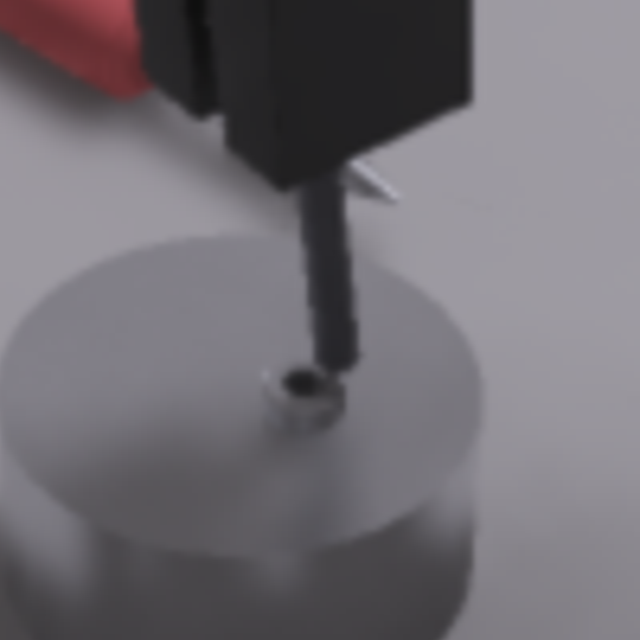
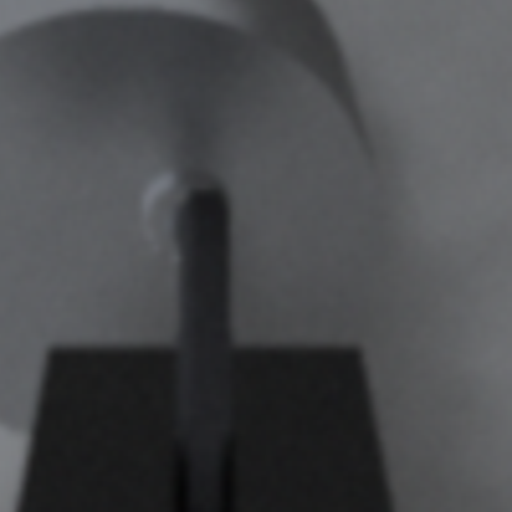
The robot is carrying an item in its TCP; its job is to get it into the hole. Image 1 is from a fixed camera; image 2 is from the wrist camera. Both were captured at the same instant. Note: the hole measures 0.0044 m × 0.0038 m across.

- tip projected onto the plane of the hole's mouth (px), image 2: (203, 194)
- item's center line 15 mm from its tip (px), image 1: (324, 233)
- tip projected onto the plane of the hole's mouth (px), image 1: (337, 379)
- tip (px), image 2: (204, 205)
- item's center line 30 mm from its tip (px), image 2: (204, 442)
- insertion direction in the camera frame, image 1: [-0.01, 0.78, 0.63]
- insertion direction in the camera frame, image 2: [-0.06, -0.57, 0.82]
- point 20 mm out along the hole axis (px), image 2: (203, 356)
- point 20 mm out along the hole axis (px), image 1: (307, 210)
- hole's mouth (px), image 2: (188, 224)
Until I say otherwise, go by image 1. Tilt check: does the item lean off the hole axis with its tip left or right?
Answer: right
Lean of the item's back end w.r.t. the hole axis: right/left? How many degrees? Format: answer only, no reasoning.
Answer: left, 6 degrees
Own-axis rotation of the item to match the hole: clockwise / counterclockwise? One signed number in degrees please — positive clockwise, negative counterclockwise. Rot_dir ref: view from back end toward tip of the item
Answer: 0
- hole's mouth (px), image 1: (303, 382)
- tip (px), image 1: (337, 363)
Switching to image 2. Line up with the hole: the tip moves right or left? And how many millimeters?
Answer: left, 2 mm
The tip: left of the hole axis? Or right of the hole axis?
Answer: right
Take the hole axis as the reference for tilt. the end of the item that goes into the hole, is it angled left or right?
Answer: right
